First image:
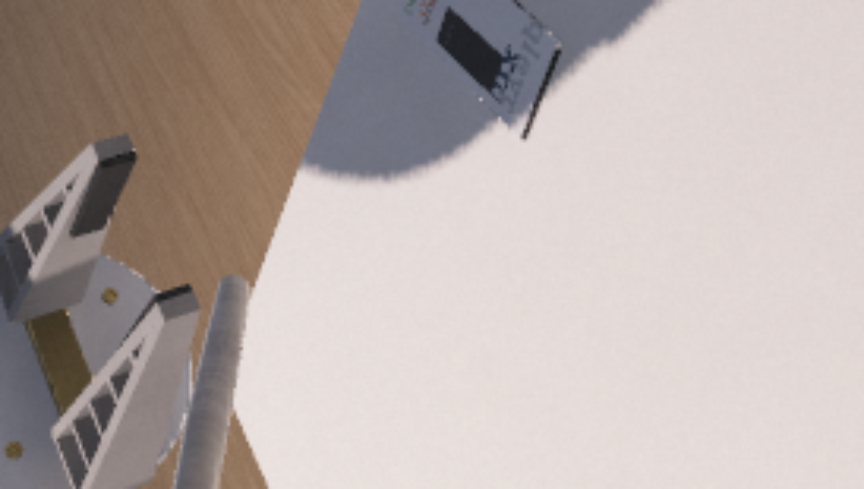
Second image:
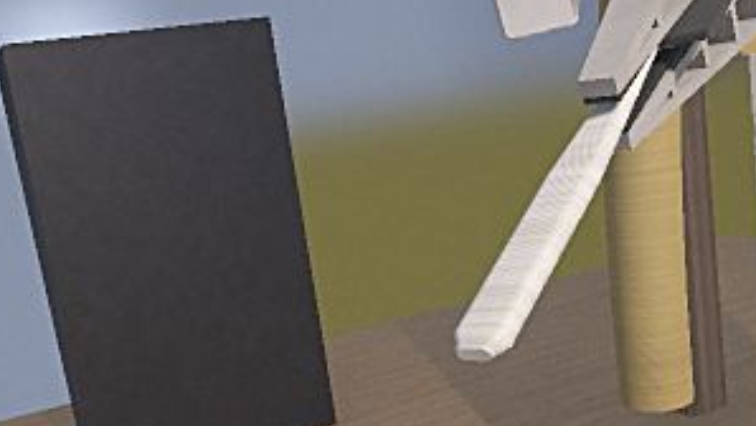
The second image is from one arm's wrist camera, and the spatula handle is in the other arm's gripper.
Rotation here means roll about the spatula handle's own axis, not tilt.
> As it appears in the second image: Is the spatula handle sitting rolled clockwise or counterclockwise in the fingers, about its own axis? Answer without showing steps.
counterclockwise
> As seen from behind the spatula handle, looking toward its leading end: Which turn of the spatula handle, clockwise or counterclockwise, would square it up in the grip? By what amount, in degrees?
counterclockwise, 5 degrees
